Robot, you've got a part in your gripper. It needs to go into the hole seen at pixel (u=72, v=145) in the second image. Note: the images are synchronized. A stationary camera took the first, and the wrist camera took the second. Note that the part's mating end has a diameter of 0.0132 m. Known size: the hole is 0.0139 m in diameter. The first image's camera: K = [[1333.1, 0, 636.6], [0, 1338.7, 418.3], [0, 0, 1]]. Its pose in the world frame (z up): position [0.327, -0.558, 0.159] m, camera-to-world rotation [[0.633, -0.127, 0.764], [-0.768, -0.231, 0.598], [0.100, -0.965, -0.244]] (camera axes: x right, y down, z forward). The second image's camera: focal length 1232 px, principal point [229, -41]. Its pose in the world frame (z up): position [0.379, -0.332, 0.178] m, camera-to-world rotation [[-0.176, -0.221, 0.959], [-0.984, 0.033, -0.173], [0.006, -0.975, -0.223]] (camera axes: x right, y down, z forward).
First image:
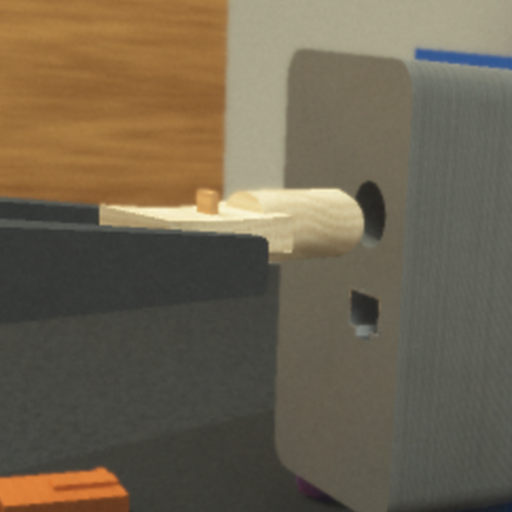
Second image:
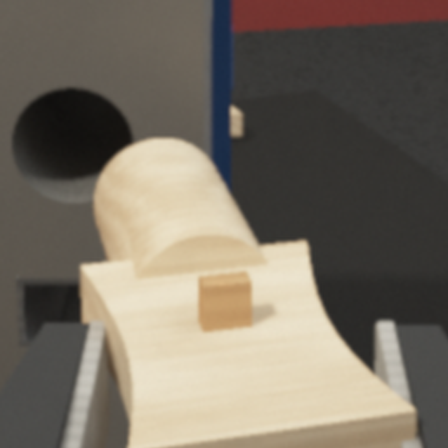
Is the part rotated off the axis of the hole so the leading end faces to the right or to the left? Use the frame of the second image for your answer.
left
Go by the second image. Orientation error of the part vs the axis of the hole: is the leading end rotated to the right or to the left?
left
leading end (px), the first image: [345, 222]
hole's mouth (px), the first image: [369, 214]
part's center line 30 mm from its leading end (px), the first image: [220, 228]
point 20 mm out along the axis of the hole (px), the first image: [280, 212]
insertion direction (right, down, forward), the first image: [0.77, -0.08, 0.64]
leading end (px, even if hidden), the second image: [153, 188]
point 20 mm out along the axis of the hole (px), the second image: [44, 222]
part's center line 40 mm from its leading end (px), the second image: [247, 408]
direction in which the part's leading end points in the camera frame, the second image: [-0.23, -0.23, 0.95]
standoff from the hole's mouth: 10.6 mm
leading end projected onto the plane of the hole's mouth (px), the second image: [160, 150]
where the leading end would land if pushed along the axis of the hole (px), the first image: [392, 223]
